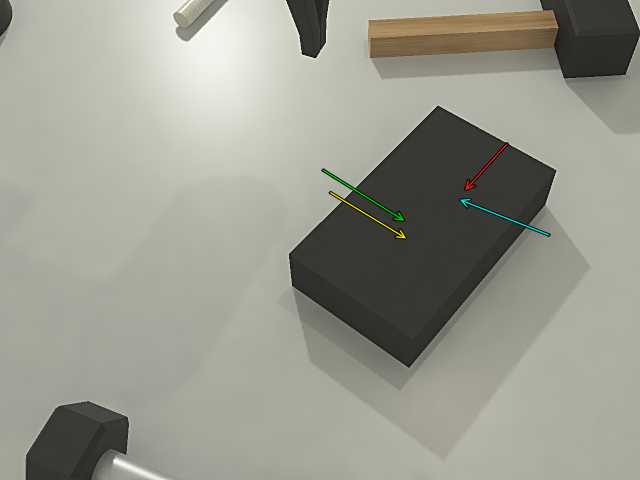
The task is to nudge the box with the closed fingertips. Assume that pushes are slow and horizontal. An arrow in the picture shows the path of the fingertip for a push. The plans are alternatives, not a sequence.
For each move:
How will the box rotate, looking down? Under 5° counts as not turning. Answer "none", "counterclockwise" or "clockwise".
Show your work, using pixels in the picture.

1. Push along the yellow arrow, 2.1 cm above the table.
Center of mass: [424, 227]
Path: [330, 192] to [404, 237]
Looking along the push, its line passes 1.6 cm right of the center of mass.
Pushing on the right turns it counterclockwise.
Answer: counterclockwise

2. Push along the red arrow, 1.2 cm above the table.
Center of mass: [424, 227]
Path: [507, 143] to [466, 188]
Looking along the push, its line passes 0.1 cm left of the center of mass.
That leaves almost no lever to turn it.
Answer: none
